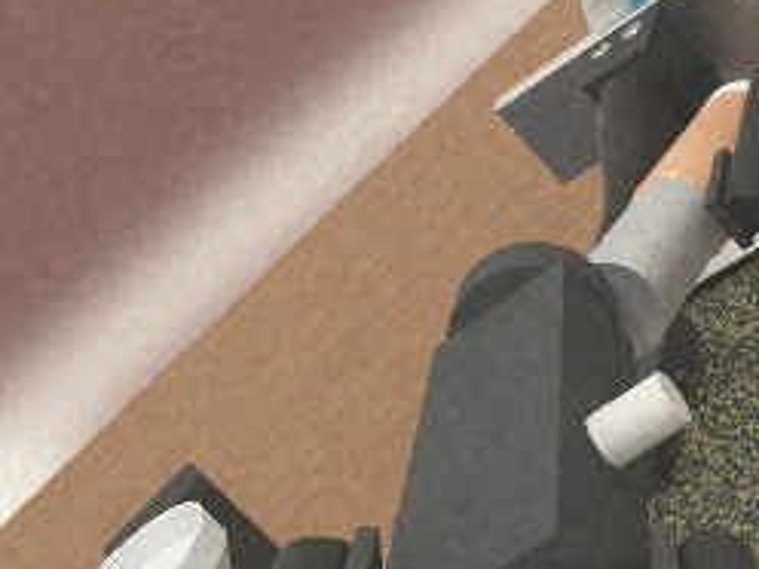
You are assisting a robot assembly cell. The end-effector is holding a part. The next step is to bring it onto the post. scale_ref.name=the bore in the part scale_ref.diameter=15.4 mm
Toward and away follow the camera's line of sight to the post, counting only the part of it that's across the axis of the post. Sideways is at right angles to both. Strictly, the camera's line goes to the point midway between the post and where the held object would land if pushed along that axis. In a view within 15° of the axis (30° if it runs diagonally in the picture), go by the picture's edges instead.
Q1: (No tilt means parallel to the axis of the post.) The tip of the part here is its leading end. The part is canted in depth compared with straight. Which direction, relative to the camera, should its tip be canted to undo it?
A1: Toward the camera

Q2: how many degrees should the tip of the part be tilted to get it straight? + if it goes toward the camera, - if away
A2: +15°

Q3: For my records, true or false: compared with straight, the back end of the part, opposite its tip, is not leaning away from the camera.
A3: True

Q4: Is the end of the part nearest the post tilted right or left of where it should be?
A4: left

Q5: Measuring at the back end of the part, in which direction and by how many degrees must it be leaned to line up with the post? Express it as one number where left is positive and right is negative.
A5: +14°

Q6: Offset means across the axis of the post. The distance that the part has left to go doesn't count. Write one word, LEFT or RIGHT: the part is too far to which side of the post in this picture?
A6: LEFT

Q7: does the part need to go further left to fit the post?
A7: no

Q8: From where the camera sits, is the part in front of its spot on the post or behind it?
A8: behind
